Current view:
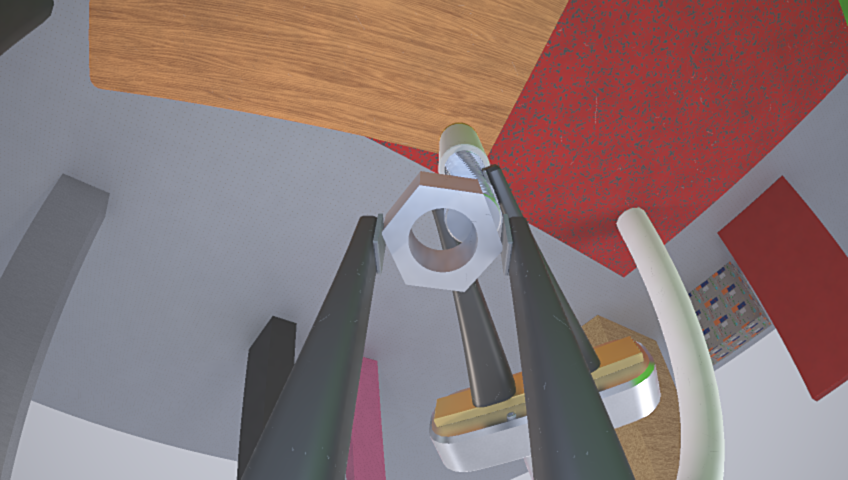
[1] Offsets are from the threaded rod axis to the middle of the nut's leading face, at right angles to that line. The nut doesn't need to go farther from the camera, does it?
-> Yes, it does.

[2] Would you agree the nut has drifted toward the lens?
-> Yes

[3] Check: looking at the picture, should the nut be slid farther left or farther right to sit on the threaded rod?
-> Farther right
